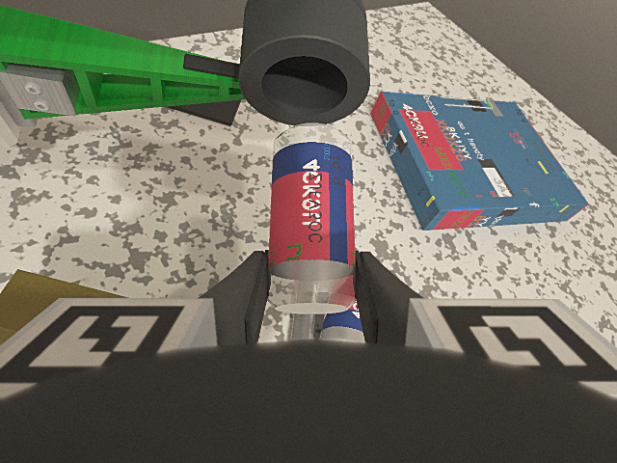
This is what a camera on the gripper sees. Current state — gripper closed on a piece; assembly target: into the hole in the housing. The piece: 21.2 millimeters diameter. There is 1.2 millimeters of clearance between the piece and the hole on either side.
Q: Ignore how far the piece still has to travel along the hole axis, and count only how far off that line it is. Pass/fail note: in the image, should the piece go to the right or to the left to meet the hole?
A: To the left
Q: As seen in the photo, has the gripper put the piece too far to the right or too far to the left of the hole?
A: It has put it too far to the right.
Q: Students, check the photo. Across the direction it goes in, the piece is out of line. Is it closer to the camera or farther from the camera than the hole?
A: Farther
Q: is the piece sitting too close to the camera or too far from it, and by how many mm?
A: too far from the camera, 4.4 mm
